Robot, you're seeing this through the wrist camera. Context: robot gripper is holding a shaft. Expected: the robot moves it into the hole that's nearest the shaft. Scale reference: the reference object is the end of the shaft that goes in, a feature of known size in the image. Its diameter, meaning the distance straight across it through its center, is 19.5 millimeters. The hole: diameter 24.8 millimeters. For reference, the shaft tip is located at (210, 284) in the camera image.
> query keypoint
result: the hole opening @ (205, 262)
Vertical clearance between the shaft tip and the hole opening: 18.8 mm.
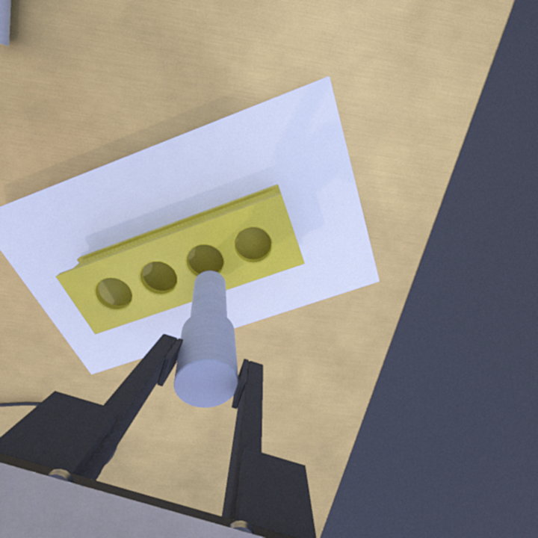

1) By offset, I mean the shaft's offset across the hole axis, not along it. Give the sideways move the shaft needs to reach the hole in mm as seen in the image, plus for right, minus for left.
-7 mm
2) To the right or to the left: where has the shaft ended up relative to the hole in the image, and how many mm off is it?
To the right, 7 mm
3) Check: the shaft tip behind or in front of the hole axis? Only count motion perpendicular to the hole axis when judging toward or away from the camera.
behind
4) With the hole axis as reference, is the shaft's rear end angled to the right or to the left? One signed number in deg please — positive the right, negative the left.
6
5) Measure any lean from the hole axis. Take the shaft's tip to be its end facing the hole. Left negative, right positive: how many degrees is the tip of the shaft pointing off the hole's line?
-6°
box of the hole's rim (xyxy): [186, 245, 223, 279]
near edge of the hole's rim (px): (209, 245)
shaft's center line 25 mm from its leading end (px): (209, 305)
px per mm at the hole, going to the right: 1.5
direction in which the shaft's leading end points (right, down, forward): [-0.13, -0.44, 0.89]
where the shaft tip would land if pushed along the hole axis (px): (213, 272)
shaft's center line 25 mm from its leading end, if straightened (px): (204, 304)
